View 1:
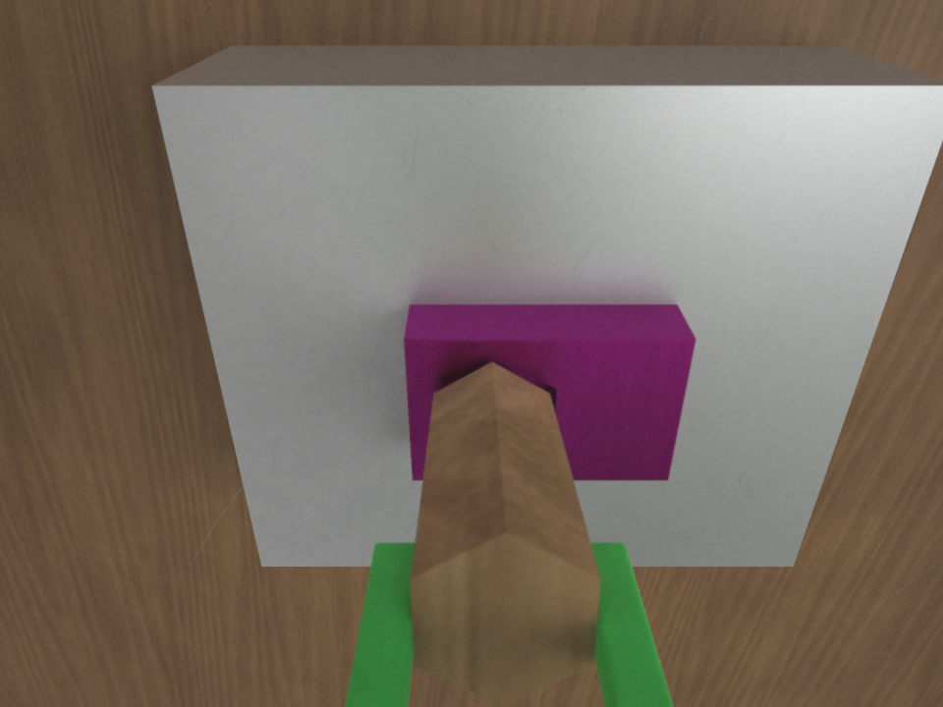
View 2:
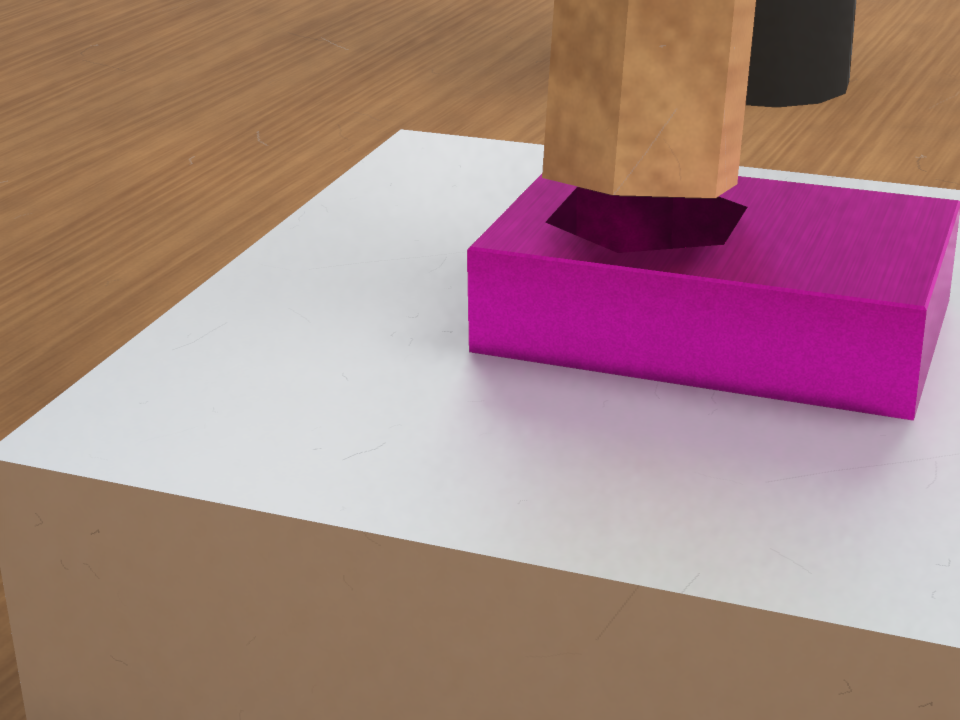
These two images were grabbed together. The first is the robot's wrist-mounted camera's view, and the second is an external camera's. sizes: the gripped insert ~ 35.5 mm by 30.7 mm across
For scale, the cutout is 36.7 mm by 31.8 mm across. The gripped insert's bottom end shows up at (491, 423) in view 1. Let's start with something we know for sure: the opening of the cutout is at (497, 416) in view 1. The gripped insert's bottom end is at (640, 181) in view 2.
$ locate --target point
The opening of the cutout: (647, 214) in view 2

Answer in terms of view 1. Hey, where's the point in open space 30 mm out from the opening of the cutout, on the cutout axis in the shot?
(501, 491)

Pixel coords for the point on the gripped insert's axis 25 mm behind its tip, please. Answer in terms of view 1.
(494, 469)

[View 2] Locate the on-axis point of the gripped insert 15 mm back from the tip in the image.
(647, 95)

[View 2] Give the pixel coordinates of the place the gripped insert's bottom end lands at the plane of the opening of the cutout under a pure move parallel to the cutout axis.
(639, 209)

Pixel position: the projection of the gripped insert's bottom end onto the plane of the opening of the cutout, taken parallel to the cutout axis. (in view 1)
(490, 411)

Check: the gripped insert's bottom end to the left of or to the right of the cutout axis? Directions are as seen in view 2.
Left

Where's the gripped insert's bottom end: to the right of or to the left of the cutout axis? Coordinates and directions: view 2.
Left

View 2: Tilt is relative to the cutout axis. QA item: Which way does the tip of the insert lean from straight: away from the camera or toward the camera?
The tip leans 11° toward the camera.

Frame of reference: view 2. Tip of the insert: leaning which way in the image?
Left

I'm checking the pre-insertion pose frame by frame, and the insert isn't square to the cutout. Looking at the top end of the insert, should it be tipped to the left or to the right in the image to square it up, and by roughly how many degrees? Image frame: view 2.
To the left, about 3°

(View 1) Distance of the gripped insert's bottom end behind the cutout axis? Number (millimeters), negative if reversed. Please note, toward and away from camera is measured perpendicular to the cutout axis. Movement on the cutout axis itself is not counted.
-1.8

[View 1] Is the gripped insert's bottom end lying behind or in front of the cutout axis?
In front

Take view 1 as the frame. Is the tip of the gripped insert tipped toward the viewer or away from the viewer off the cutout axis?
Away
